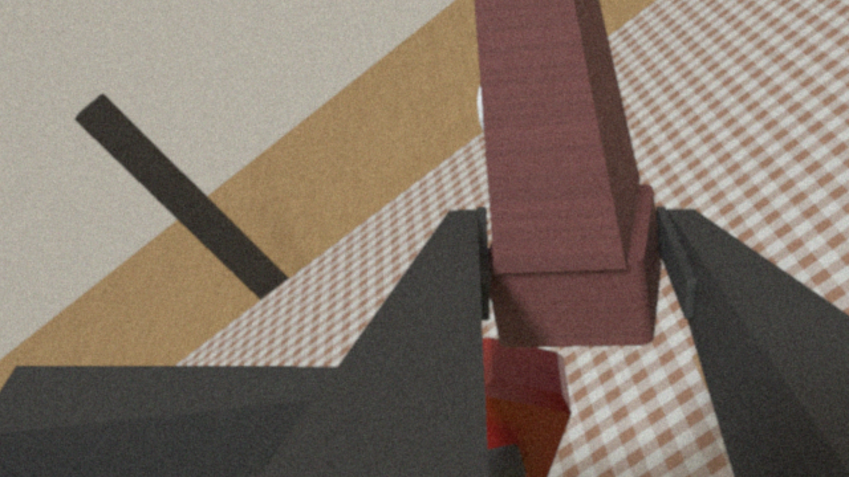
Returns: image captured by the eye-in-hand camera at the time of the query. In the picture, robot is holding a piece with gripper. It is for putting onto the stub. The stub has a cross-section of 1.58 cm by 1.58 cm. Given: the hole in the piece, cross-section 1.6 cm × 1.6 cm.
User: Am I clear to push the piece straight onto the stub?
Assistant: No. Tilt the piece's tail end 24 degrees right and 7 degrees to the far side, pivoting on its leading end. Turn it 13 degrees counterclockwise, as seen from its tail end. Move the piece 5 mm left and 5 mm to the far side. Then push it straight on.

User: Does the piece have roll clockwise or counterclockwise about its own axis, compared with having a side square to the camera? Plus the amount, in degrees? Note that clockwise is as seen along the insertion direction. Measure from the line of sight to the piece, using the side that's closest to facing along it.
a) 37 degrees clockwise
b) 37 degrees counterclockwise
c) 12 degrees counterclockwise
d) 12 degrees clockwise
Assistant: d

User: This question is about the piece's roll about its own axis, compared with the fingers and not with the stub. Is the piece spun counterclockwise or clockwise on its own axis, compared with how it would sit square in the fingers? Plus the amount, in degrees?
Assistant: Clockwise, 13 degrees
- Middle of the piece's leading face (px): (583, 303)
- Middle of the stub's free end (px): (525, 364)
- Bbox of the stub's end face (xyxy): [491, 337, 562, 393]
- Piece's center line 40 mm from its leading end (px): (547, 62)
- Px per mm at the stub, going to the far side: 3.3
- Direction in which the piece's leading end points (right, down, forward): [0.17, 0.89, 0.43]
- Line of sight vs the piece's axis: 57 degrees
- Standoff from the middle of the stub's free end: 18 mm
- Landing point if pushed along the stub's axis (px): (550, 392)
